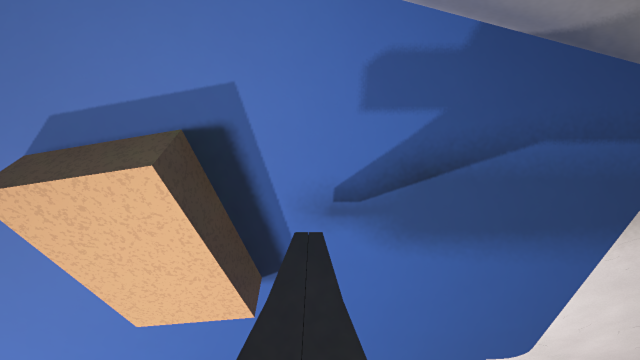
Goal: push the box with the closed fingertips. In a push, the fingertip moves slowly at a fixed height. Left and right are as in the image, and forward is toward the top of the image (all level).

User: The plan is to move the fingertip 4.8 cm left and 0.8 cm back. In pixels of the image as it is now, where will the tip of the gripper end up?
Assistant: (190, 249)

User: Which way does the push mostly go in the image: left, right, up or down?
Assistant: left

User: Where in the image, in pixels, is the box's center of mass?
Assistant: (154, 247)

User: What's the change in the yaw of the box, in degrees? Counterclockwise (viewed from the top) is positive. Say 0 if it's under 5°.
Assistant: 0
